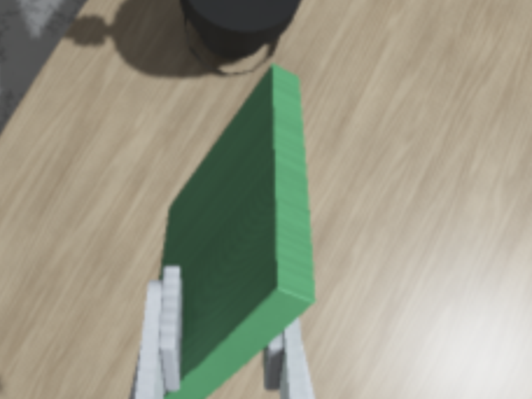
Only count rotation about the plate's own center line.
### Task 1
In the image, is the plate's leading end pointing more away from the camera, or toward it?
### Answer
Away
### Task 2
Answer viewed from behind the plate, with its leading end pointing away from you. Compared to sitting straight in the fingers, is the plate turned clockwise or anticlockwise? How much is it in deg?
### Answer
29° clockwise
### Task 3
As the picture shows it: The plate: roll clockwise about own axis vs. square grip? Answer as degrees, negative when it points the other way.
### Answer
29
